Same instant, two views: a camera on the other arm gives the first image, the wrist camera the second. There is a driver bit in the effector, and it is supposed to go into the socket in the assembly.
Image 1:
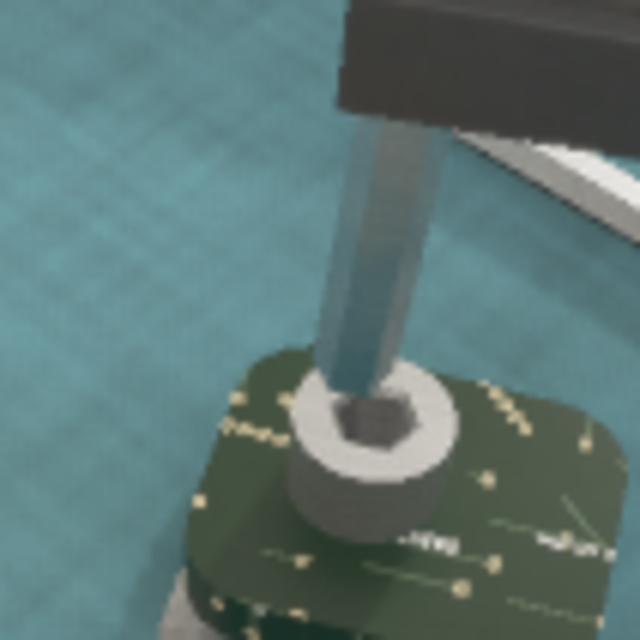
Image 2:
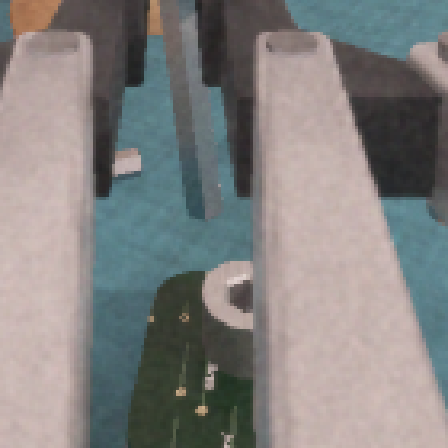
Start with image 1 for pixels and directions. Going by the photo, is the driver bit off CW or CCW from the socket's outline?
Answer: It's off 8° CCW.
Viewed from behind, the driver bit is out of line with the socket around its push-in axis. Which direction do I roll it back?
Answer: Clockwise
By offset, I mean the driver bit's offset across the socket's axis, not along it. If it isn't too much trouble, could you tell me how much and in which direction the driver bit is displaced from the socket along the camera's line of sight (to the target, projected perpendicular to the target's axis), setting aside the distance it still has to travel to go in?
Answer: 7.3 mm toward the camera
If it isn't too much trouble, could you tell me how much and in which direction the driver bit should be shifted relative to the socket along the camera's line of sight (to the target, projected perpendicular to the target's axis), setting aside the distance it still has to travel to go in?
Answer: 7.3 mm away from the camera
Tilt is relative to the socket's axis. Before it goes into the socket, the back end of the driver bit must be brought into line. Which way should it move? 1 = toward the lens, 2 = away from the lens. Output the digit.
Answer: 2
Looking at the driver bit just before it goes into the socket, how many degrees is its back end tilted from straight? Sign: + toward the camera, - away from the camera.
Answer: +7°
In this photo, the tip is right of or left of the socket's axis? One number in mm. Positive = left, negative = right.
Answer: +2.6
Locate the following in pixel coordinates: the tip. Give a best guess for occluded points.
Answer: (352, 368)
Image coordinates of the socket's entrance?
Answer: (374, 416)
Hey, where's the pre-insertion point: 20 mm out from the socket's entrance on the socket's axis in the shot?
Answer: (398, 262)
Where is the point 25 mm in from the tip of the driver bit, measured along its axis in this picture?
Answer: (393, 174)
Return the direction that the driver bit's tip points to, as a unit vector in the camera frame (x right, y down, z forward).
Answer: [-0.10, 0.56, 0.82]
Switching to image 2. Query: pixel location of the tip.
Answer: (205, 209)
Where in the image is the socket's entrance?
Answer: (247, 292)
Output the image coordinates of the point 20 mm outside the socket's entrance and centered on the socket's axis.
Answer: (249, 187)
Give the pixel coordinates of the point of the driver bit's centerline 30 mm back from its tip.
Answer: (184, 49)
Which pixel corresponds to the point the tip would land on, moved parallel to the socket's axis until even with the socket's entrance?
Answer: (204, 280)
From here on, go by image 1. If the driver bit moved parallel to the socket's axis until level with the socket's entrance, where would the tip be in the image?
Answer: (337, 471)
